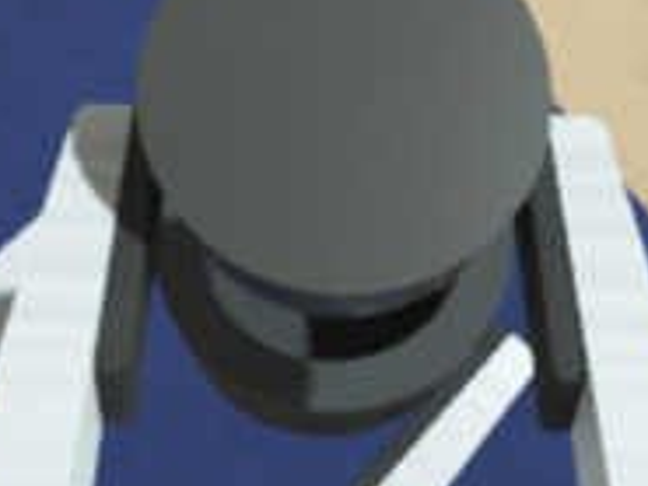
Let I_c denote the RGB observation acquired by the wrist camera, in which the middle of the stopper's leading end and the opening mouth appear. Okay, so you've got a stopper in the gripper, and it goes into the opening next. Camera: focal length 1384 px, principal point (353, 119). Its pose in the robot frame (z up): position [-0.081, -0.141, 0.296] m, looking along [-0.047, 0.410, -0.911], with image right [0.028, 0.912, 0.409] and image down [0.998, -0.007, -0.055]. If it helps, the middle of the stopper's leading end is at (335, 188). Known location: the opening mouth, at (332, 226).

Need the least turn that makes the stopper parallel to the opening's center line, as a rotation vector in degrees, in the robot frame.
[0, 0, 0]

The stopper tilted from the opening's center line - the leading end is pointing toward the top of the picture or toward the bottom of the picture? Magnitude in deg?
0.0°

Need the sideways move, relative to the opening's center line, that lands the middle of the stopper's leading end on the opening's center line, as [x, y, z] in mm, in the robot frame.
[-1.9, 0.6, -0.3]

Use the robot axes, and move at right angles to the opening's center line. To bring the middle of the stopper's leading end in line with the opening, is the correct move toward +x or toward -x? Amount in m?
0.0019 m -x

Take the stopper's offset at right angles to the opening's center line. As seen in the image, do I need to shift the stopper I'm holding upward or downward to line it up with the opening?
upward
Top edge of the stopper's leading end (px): (335, 78)
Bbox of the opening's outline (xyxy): [198, 100, 466, 361]
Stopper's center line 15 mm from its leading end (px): (341, 132)
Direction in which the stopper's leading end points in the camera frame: [-0.04, 0.31, 0.95]

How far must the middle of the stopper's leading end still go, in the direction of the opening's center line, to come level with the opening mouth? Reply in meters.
Unclear when looking along the axis: roughly 0.0130 to 0.0270 m. A look from the side would help.
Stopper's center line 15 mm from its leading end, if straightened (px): (340, 132)
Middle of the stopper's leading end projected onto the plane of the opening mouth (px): (329, 247)
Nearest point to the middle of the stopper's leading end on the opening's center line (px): (339, 164)
